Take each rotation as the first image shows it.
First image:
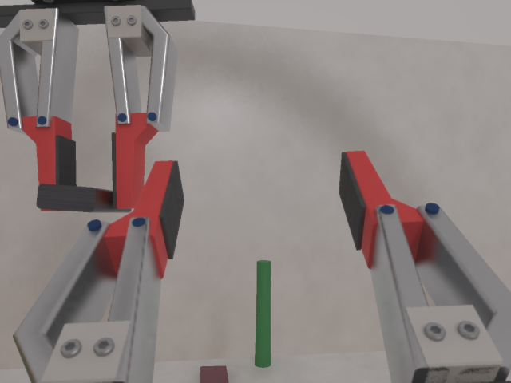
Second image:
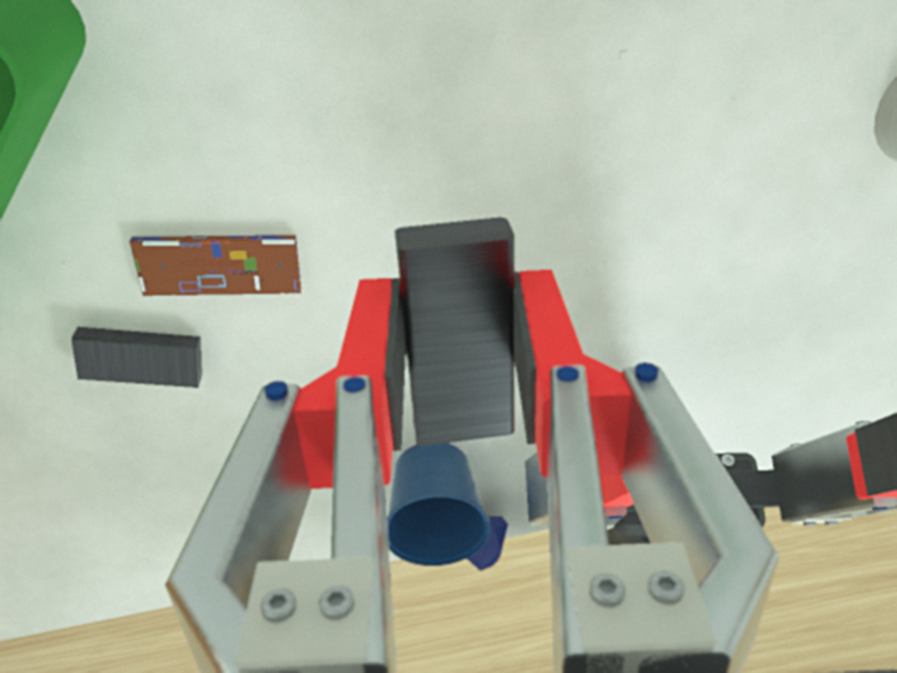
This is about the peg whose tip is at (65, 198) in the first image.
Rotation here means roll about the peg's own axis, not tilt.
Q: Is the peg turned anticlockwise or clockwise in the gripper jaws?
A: Clockwise

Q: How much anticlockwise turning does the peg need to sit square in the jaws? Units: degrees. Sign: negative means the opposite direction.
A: 6

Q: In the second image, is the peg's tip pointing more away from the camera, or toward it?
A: Away
